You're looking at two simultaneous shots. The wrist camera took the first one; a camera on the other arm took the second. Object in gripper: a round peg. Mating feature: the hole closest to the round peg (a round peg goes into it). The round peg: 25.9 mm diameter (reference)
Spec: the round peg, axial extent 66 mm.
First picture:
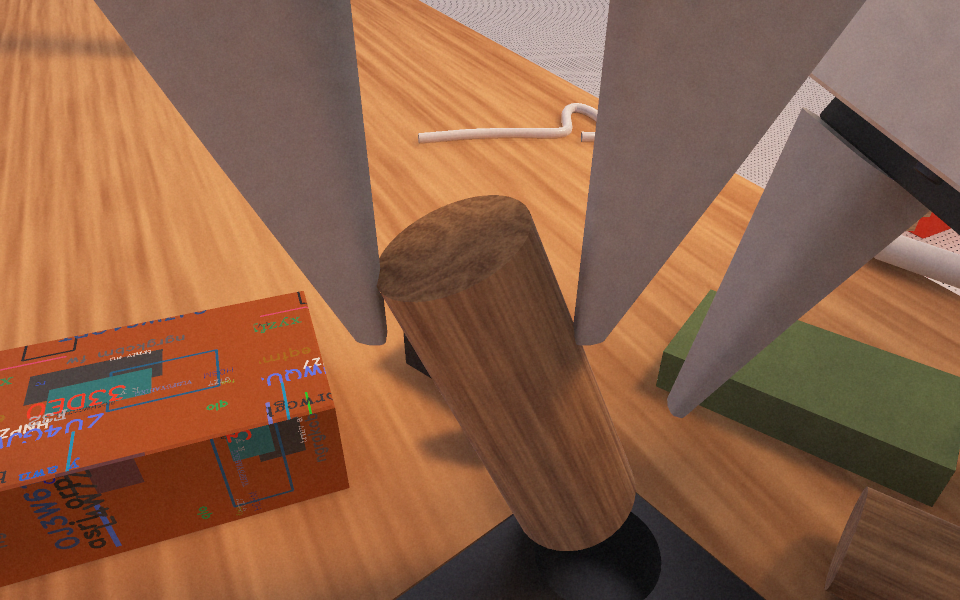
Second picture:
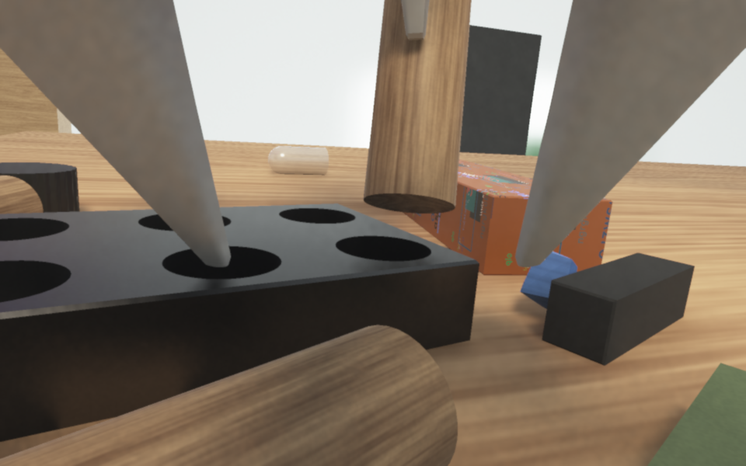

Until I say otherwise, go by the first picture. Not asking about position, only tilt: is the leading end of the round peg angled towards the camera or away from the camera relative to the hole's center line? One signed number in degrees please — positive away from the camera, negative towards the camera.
7
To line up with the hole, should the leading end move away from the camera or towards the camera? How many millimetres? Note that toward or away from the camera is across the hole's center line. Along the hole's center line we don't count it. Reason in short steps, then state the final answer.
The first picture: leading end at (573, 493), hole at (596, 551)
The second picture: leading end at (408, 204), hole at (383, 247)
Let g be the gap along the axis, d the offset away from the first picture's camera, and s the offset to the right in the first picture
s ≈ -6.5 mm
In the first picture it looks 9.9 mm out along the axis: 0.56 g + 0.83 d + 0.03 s = 9.9
In the second picture it looks 12.7 mm out along the axis: 0.97 g - 0.09 d - 0.24 s = 12.7
Solving: g = 11.9 mm, d = 4.2 mm
So: Towards, 4.2 mm
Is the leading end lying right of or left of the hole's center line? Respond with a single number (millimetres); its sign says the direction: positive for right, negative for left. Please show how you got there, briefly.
Leading end at (573, 493), hole at (596, 551)
Gap along the axis ≈ 11.9 mm
Pushed straight in, it lands at (569, 527)
Its miss has a component of 31.0 px left
Scale that way ≈ 4.74 px/mm
Offset = 31.0 / 4.74 = 6.5 mm
So: -6.5
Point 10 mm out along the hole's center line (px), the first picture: (602, 522)
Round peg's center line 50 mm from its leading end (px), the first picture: (488, 321)
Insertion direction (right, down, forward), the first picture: [0.00, 0.80, 0.60]
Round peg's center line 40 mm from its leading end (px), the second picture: (421, 70)
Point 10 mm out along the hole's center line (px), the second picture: (386, 212)
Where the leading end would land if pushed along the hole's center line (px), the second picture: (405, 245)
